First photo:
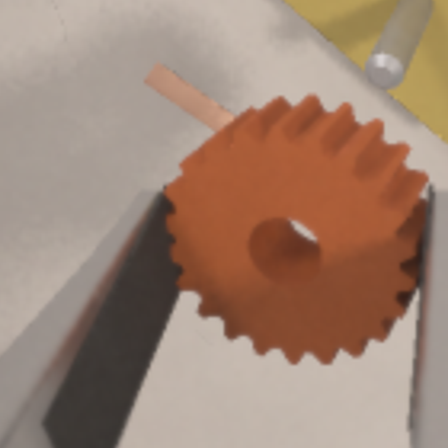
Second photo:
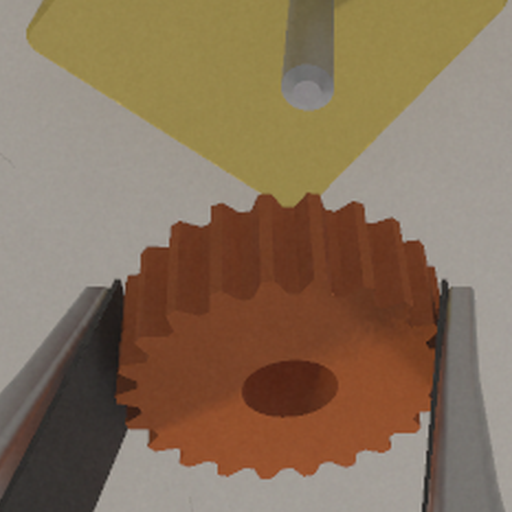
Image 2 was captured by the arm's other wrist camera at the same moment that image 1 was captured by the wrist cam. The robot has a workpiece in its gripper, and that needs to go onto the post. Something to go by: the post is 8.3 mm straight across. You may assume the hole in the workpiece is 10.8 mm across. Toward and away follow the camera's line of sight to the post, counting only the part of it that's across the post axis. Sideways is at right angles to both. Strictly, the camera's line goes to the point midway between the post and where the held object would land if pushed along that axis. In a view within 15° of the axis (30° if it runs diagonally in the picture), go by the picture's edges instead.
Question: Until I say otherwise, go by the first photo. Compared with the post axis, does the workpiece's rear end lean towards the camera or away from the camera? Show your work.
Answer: Leading end at (319, 210)
10 mm back along its center line: (293, 242)
If it were straight, that would be at (298, 253)
The difference has a component of 6.7 px towards the camera
At about 5.2 px/mm, that's 6.7 / 5.2 = 1.3 mm
Its rear end leans asin(1.3 / 10) = 7° that way, so its leading end points away from the camera
Final answer: towards
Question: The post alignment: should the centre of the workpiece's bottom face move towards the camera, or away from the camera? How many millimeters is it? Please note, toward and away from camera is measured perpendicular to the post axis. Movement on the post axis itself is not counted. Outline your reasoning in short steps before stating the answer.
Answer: The first photo: leading end at (319, 210), post at (382, 76)
The second photo: leading end at (285, 303), post at (307, 93)
Let g be the gap along the axis, d the offset away from the first photo's camera, and s the offset to the right in the first photo
s ≈ 0.4 mm
In the first photo it looks 22.5 mm out along the axis: 0.52 g + 0.85 d = 22.5
In the second photo it looks 25.6 mm out along the axis: 0.48 g - 0.84 d - 0.26 s = 25.6
Solving: g = 48.2 mm, d = -3.0 mm
Final answer: away, 3.0 mm
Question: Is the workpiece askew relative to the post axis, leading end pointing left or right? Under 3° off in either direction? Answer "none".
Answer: right
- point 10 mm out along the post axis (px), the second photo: (305, 125)
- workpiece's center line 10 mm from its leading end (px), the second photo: (289, 368)
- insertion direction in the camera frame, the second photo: [-0.13, -0.57, 0.81]
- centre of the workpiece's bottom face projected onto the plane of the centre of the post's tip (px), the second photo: (298, 109)
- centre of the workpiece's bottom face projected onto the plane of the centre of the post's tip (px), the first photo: (389, 64)
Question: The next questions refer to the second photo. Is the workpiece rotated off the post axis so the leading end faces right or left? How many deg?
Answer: left, 5°
